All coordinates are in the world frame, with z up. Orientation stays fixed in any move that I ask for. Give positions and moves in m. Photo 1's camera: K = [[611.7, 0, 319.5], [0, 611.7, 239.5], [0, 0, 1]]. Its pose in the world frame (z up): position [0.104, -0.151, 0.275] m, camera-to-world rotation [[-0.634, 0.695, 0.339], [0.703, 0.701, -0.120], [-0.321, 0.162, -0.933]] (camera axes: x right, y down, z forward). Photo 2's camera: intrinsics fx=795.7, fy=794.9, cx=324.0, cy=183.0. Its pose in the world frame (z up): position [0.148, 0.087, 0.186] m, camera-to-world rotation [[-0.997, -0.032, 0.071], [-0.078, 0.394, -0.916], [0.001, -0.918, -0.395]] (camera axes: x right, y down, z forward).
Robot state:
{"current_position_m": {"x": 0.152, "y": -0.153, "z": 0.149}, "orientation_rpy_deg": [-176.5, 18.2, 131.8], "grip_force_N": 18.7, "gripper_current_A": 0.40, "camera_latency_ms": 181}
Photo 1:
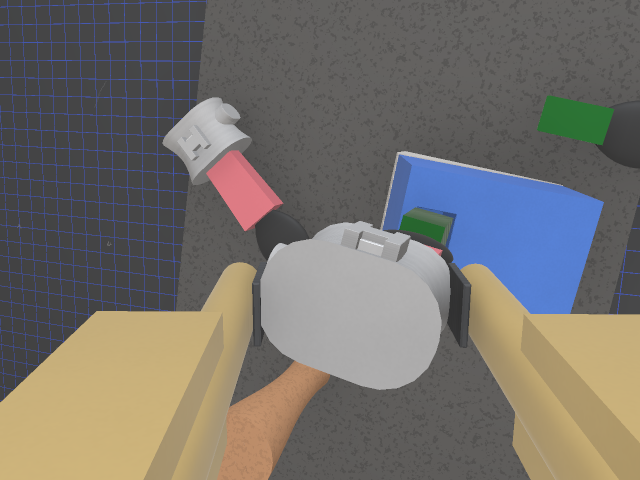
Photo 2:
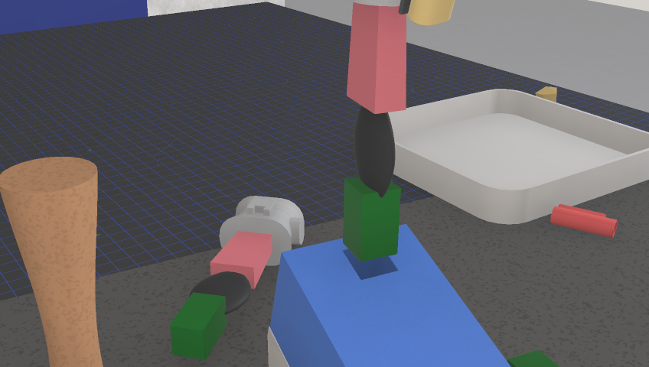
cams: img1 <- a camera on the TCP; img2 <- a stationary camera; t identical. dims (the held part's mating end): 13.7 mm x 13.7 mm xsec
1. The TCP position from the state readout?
{"x": 0.152, "y": -0.153, "z": 0.149}

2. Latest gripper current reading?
0.40 A

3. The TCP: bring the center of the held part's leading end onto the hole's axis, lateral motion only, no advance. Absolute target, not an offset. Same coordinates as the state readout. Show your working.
Now at {"x": 0.152, "y": -0.153, "z": 0.149}
Move by {"x": -0.001, "y": 0.001, "z": -0.001}
x: 0.152 - 0.001 = 0.151
y: -0.153 + 0.001 = -0.152
z: 0.149 - 0.001 = 0.148
=> {"x": 0.151, "y": -0.152, "z": 0.148}
